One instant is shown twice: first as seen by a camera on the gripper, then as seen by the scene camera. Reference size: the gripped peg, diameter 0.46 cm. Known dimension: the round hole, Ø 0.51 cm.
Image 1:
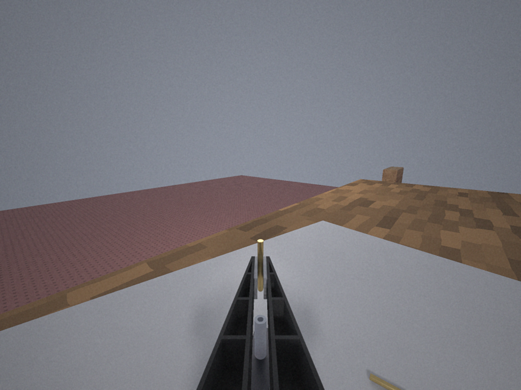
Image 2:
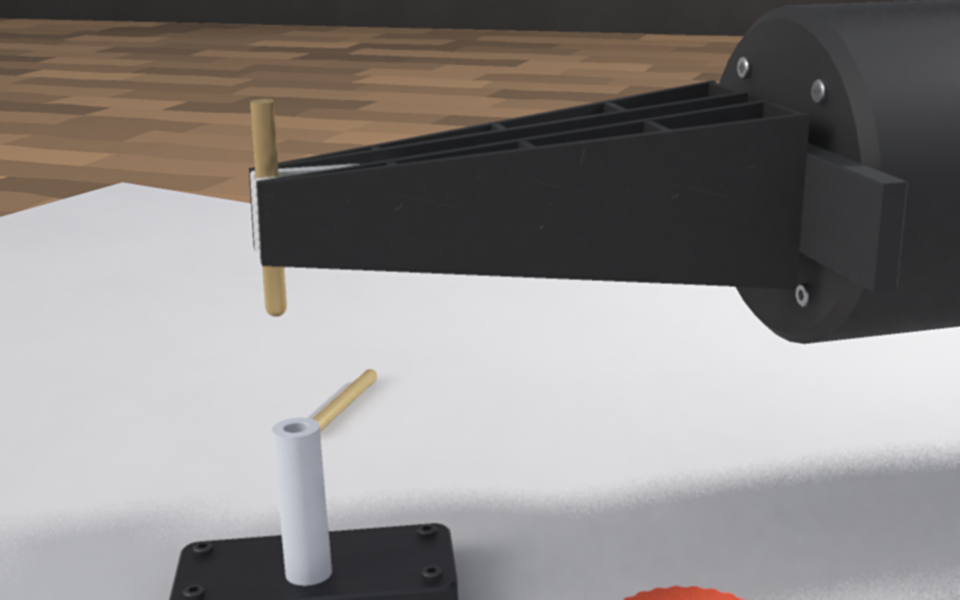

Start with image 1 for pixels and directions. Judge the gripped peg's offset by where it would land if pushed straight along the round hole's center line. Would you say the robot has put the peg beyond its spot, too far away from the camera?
Yes
